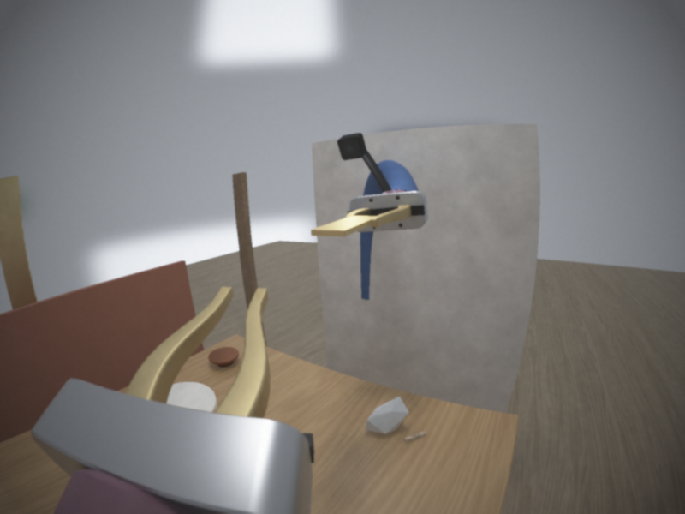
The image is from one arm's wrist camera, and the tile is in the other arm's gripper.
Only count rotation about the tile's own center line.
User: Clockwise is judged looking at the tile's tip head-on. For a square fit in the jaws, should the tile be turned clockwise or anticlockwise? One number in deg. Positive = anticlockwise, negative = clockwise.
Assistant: 5

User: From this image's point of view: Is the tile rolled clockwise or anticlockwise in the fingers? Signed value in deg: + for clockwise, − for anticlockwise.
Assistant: 5

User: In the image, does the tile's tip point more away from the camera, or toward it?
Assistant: Toward
